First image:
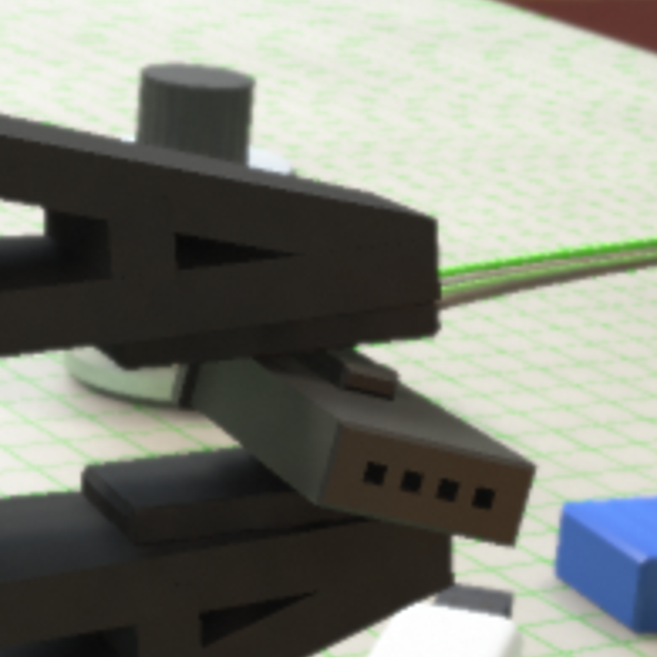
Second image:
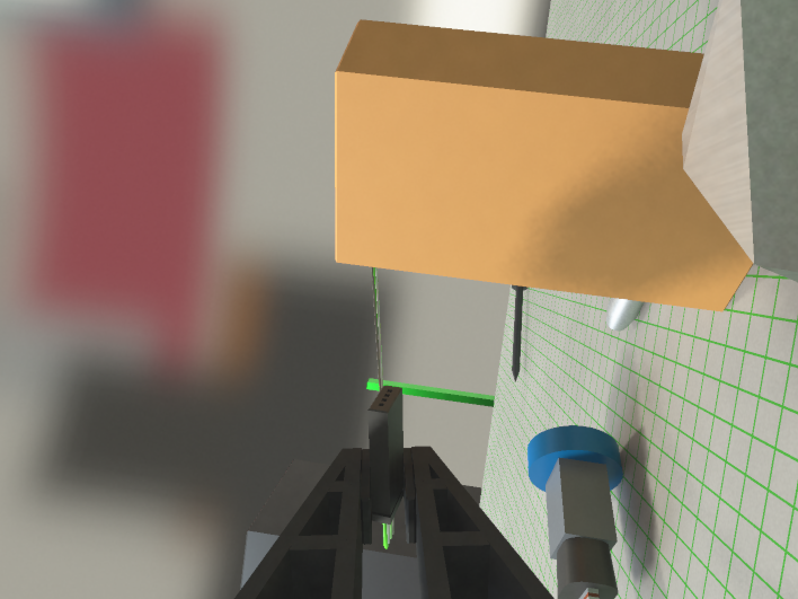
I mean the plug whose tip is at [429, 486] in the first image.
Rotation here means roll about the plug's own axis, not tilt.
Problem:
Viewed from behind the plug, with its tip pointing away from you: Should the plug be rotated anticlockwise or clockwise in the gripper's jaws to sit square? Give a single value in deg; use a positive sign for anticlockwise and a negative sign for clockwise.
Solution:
-19.1
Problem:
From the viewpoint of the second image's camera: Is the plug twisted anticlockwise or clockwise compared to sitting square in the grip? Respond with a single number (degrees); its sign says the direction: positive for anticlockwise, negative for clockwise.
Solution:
-19.1
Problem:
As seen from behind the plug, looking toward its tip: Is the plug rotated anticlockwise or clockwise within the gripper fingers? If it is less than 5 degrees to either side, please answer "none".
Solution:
anticlockwise
